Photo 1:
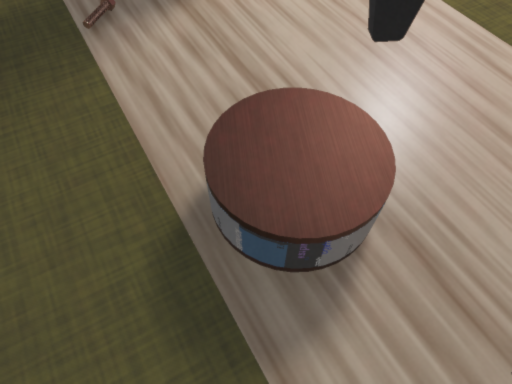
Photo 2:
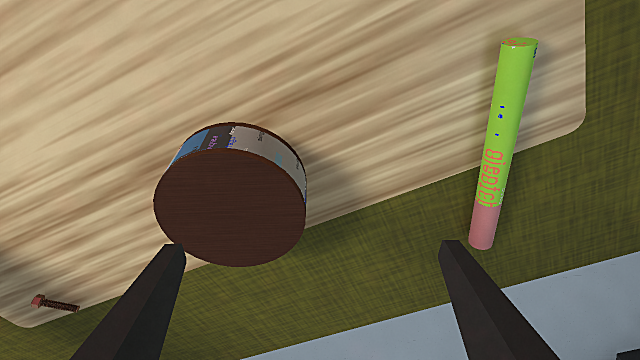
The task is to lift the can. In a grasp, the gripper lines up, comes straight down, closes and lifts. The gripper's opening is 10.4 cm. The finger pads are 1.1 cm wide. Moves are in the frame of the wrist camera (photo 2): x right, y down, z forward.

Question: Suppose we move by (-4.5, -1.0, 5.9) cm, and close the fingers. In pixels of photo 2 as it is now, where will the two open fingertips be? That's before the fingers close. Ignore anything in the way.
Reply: (147, 212) and (327, 210)

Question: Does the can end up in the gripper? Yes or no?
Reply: Yes

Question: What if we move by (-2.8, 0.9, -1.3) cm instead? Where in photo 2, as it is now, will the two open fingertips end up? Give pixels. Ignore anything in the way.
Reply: (92, 283) and (375, 278)

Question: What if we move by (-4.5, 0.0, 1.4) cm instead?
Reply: (96, 244) and (330, 241)

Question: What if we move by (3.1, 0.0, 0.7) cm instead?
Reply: (263, 247) and (505, 244)

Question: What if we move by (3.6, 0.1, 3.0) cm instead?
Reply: (282, 239) and (491, 236)
